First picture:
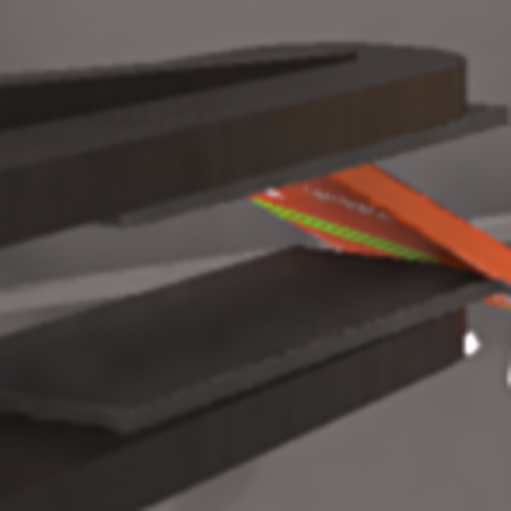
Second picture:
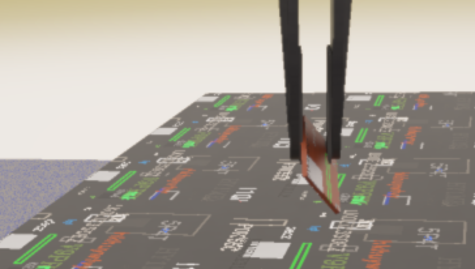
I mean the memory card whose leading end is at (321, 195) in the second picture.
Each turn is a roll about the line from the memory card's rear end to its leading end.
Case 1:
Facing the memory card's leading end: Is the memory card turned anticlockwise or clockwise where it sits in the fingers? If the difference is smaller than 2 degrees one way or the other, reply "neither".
Anticlockwise
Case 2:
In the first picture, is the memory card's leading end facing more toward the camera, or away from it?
Away
